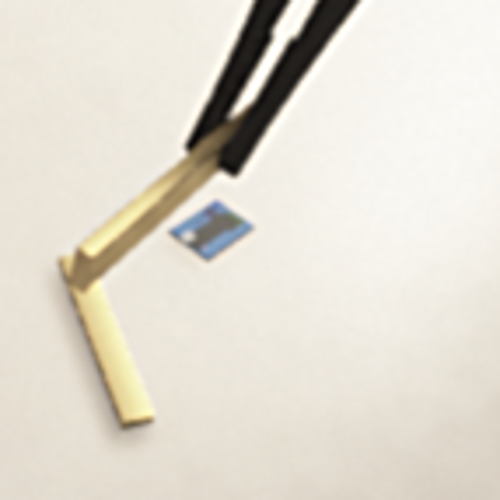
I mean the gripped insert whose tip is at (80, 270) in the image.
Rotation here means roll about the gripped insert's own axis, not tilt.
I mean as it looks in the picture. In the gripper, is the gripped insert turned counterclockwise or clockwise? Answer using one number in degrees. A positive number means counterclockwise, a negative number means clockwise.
-6.2

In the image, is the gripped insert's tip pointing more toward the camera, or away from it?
toward
